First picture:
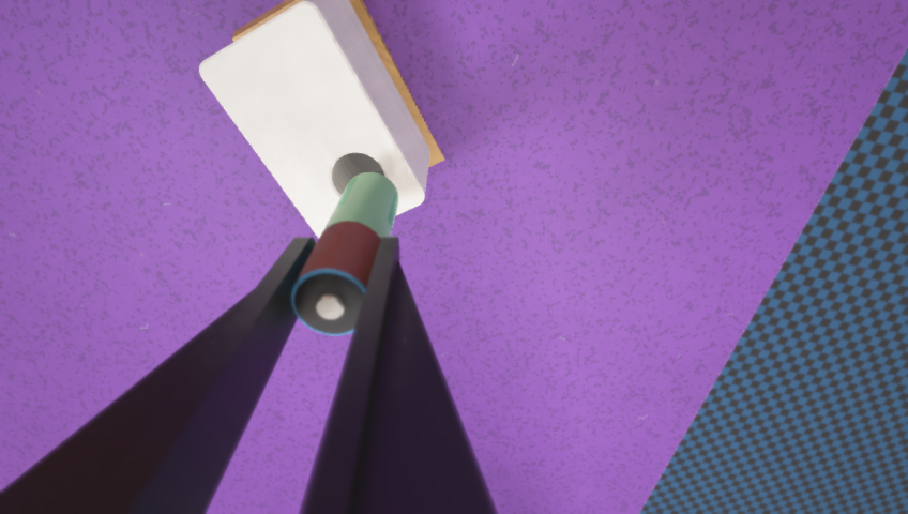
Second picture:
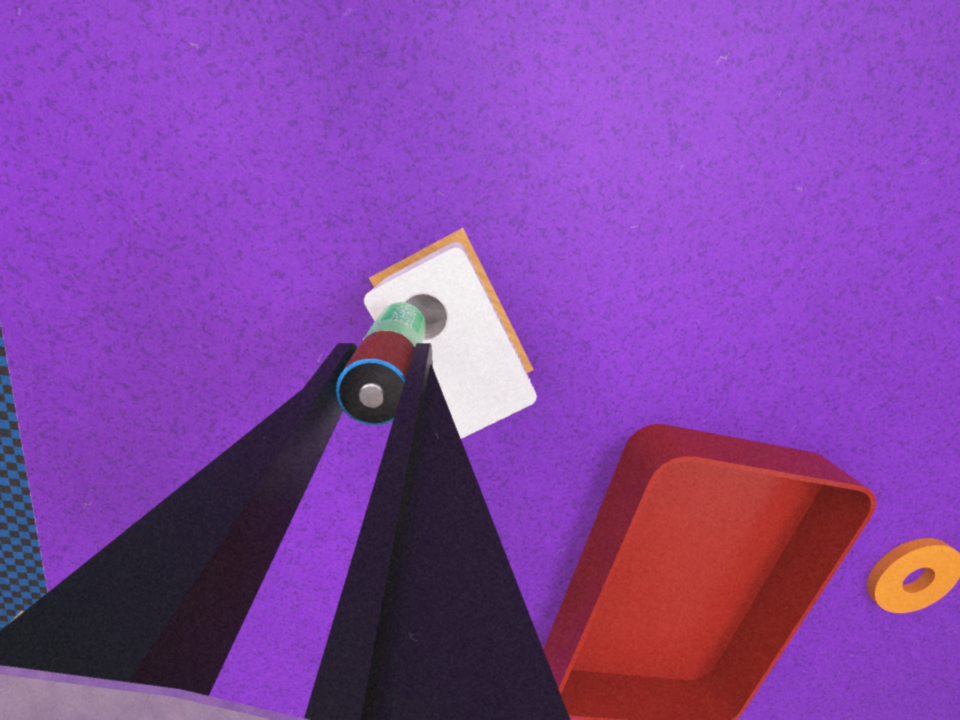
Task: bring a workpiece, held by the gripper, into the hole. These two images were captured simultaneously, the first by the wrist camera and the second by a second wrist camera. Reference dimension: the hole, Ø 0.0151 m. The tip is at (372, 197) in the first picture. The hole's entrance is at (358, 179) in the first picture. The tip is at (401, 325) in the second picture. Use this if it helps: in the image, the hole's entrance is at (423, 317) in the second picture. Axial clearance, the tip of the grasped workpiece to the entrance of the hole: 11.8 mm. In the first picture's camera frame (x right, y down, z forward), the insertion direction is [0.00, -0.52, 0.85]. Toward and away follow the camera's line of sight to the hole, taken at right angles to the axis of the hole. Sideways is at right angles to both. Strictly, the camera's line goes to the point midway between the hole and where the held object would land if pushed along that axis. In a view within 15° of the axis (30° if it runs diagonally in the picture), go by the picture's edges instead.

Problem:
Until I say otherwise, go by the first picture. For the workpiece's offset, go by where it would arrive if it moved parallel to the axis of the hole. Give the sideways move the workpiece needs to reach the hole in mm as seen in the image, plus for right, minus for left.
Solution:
-5.2 mm
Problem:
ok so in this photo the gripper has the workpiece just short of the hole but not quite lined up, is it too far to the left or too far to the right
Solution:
too far to the right
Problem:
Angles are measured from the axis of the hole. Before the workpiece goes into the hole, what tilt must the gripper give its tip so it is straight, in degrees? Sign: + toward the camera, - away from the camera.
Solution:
+2°
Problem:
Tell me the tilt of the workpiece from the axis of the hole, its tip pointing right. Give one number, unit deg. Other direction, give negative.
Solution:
1
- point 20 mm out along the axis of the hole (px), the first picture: (344, 210)
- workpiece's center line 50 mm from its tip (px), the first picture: (330, 304)
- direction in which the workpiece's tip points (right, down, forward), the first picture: [0.00, -0.48, 0.88]
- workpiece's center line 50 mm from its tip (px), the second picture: (372, 394)
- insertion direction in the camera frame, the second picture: [-0.05, -0.30, 0.95]
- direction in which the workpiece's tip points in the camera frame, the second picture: [-0.05, -0.34, 0.94]
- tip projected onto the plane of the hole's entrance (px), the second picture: (405, 317)
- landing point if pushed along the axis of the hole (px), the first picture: (377, 180)
